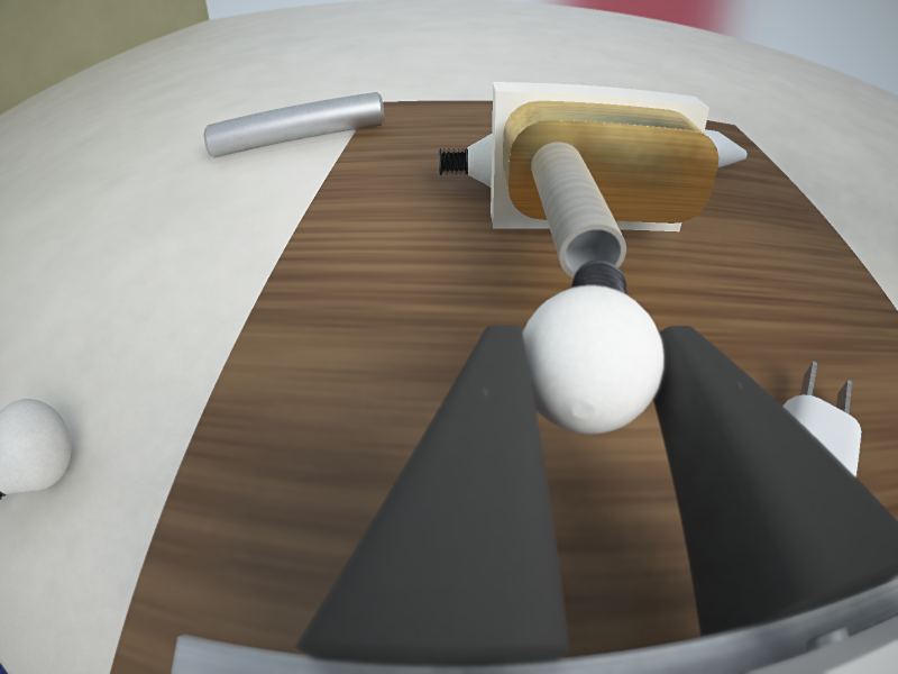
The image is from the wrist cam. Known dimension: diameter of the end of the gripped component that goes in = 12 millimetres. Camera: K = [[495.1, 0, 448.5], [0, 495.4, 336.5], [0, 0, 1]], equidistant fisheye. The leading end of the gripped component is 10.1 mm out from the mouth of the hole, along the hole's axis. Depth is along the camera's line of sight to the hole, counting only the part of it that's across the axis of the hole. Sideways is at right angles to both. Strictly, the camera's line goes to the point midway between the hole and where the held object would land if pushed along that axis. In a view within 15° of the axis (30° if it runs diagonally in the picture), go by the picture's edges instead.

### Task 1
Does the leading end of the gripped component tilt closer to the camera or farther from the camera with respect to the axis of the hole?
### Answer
Farther
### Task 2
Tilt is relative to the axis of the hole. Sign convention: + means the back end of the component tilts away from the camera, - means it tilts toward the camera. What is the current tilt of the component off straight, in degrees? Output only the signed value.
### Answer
-15
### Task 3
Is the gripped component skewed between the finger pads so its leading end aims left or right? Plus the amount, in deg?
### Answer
Right, 18°
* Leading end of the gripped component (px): [599, 283]
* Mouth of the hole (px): [593, 253]
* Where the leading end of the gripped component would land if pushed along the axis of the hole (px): [589, 256]
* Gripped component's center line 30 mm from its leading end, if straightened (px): [635, 392]
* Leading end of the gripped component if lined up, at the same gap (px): [603, 281]
